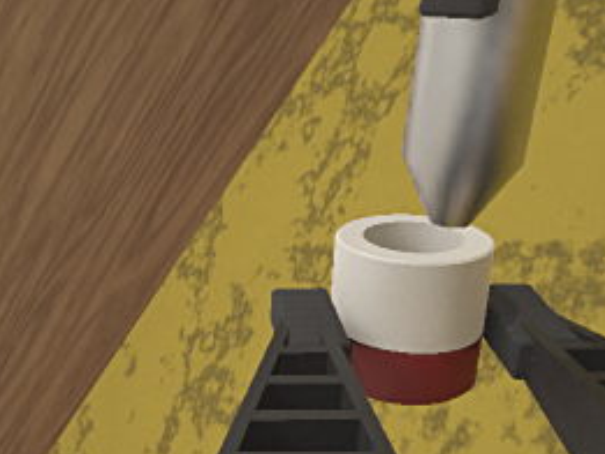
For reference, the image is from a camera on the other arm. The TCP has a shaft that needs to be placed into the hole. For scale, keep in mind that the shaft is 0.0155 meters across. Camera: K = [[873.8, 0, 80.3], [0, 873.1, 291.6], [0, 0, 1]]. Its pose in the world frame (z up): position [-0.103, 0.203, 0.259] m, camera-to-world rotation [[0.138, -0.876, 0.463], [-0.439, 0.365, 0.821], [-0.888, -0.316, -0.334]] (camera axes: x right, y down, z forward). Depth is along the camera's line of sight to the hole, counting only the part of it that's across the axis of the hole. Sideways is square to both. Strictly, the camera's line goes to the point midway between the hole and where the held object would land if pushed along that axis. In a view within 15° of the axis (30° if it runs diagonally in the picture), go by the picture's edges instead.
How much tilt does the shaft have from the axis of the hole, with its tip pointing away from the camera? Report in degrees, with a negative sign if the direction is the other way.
-2
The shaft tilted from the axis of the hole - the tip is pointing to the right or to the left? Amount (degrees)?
3° left
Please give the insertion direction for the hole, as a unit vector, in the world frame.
[-0.62, 0.63, -0.46]
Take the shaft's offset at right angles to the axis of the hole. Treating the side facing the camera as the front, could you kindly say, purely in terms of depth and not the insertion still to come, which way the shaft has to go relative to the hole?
Toward the back
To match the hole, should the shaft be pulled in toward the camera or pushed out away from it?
Pushed out
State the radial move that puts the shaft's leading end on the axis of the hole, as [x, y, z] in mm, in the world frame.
[19.9, 13.2, -8.9]
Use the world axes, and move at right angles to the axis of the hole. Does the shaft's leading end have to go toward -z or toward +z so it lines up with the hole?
-z
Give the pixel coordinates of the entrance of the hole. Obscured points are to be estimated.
[413, 236]
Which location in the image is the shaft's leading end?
[449, 222]
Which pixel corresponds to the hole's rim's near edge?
[410, 252]
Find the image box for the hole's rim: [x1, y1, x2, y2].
[362, 221, 465, 253]
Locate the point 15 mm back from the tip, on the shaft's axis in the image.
[468, 114]
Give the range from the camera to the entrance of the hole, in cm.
15.9 cm
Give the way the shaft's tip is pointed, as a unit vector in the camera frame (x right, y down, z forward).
[-0.02, 0.93, 0.37]
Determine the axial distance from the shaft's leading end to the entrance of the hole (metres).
0.0108
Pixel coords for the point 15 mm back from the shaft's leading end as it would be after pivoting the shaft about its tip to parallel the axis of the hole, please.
[462, 114]
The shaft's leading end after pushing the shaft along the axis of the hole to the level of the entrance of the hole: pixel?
[440, 294]
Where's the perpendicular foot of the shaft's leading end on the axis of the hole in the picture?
[419, 174]
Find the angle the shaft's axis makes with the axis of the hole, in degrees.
4
